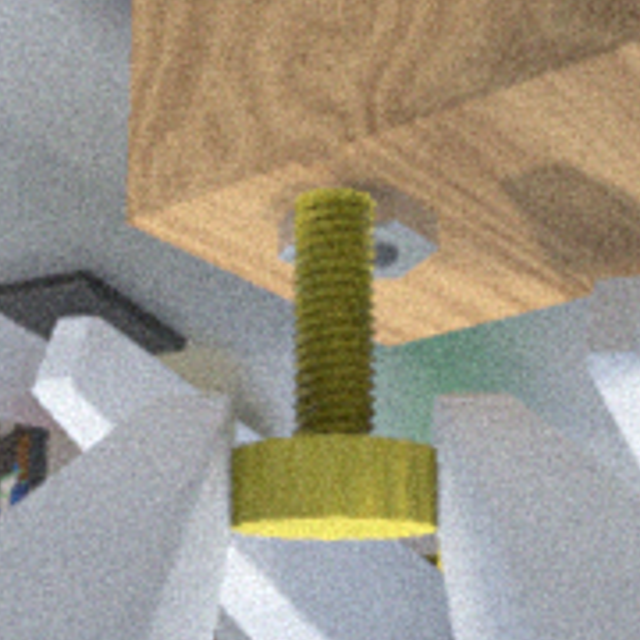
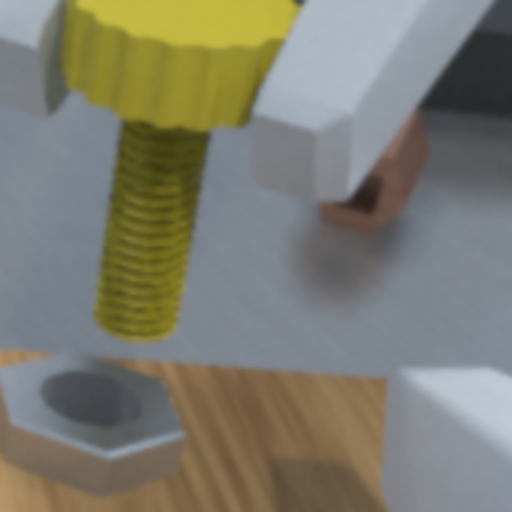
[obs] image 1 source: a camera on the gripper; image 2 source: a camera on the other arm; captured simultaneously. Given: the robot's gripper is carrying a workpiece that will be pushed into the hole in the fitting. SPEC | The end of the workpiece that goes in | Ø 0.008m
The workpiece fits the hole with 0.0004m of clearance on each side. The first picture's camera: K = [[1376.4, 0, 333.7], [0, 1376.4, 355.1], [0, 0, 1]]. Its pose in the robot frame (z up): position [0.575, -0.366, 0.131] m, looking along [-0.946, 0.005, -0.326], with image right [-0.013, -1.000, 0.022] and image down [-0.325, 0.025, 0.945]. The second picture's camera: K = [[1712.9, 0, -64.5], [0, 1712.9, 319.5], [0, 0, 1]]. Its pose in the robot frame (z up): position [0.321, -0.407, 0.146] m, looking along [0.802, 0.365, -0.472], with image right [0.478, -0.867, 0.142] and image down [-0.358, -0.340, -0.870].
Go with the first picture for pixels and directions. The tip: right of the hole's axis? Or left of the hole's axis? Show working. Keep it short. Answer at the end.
Tip at (334, 200), hole at (358, 255)
Gap along the axis ≈ 0.5 mm
Pushed straight in, it lands at (334, 195)
Its miss has a component of 22.0 px left
Scale that way ≈ 9.91 px/mm
Offset = 22.0 / 9.91 = 2.2 mm
Final answer: left

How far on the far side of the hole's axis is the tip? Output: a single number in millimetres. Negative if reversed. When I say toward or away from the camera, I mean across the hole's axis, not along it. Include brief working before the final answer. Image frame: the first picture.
The first picture: tip at (334, 200), hole at (358, 255)
The second picture: tip at (134, 320), hole at (90, 398)
Let g be the gap along the axis, d the offset away from the first picture's camera, and s the offset to the right in the first picture
s ≈ -2.2 mm
In the first picture it looks -5.3 mm out along the axis: 0.92 g + 0.39 d = -5.3
In the second picture it looks 7.8 mm out along the axis: 0.87 g - 0.47 d - 0.15 s = 7.8
Solving: g = 0.5 mm, d = -14.9 mm
Final answer: -14.9

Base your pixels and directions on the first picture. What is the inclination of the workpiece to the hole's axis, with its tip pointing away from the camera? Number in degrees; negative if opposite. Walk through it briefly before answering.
Tip at (334, 200)
30 mm back along its center line: (334, 514)
If it were straight, that would be at (342, 508)
The difference has a component of 7.5 px away from the camera
At about 2.44 px/mm, that's 7.5 / 2.44 = 3.1 mm
Its tail end leans asin(3.1 / 30) = 6° that way, so its tip points towards the camera
Final answer: -6
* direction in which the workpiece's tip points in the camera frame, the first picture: [0.00, -0.97, 0.23]
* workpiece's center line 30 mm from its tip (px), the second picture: (183, 15)
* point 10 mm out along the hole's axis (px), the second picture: (113, 294)
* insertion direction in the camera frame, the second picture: [-0.14, 0.87, 0.47]
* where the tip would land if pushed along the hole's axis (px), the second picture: (133, 325)

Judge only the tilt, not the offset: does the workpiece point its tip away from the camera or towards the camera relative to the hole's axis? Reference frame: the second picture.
away

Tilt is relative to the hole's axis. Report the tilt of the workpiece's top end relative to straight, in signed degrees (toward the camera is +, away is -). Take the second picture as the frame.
+5°
